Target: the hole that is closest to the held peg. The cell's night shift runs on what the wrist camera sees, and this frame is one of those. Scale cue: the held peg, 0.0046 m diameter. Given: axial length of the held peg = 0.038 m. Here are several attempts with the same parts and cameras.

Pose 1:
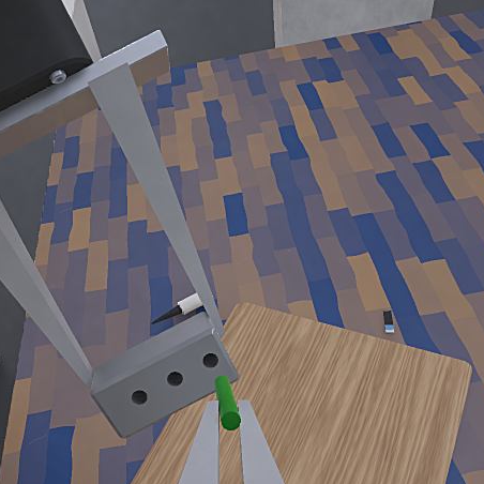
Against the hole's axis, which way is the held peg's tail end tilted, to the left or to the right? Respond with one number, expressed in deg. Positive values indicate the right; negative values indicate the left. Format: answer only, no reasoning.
-2

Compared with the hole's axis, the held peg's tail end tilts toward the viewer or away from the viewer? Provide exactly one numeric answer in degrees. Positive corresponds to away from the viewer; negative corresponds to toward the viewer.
-12

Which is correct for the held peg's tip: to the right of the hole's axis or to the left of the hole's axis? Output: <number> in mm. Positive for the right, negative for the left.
+1

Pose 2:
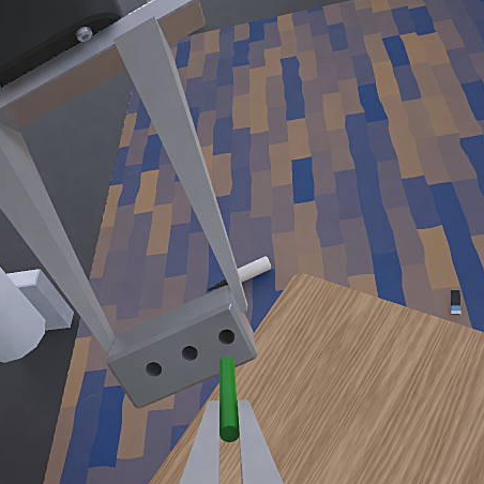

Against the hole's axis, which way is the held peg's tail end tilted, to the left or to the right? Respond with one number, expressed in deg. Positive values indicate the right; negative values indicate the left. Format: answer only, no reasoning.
0

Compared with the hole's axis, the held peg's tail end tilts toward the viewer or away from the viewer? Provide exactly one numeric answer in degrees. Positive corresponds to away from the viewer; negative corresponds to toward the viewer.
0

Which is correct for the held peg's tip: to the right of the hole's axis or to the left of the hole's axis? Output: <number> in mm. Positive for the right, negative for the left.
0

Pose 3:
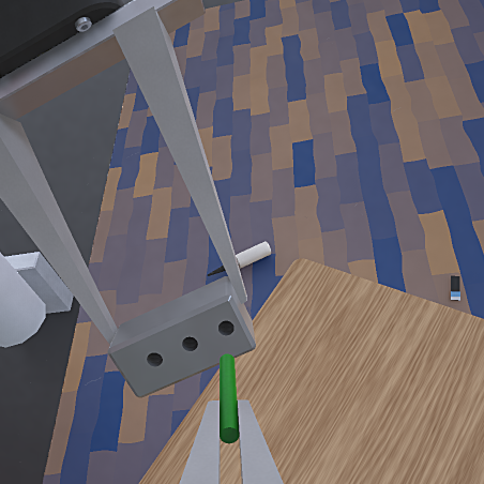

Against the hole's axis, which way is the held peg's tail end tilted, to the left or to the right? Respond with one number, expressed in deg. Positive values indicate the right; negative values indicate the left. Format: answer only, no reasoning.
0

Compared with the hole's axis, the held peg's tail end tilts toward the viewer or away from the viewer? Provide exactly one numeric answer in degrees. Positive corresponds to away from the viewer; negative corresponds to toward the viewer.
0

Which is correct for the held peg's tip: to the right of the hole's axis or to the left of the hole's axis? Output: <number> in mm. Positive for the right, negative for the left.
0

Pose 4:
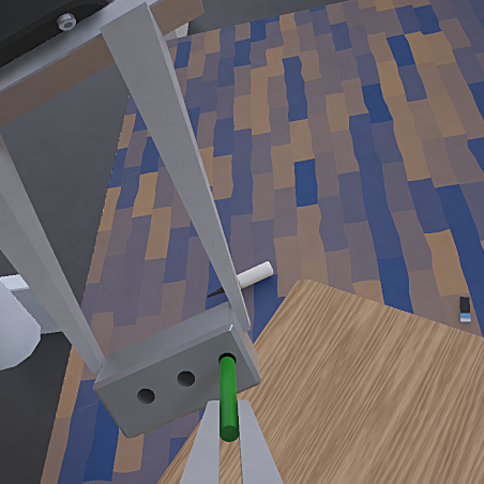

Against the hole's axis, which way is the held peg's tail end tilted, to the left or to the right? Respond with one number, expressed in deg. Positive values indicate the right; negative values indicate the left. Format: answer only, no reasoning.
0

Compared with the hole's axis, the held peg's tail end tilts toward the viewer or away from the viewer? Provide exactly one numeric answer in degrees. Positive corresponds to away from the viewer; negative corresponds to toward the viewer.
0

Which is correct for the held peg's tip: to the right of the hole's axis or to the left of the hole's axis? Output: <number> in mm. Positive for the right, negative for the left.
0

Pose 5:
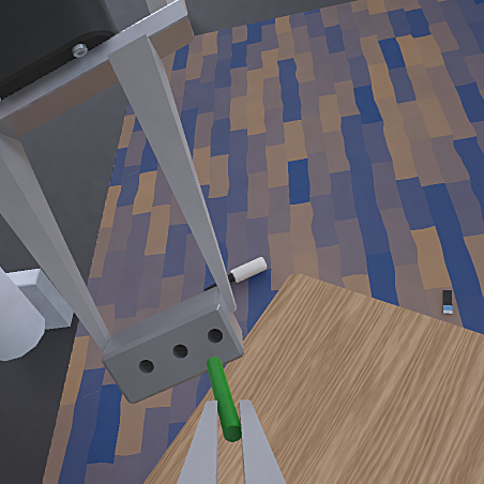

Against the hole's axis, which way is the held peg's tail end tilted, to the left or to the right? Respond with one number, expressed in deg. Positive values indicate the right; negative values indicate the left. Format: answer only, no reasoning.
+7

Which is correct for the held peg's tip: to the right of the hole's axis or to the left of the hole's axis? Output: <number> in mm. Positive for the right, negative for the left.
0
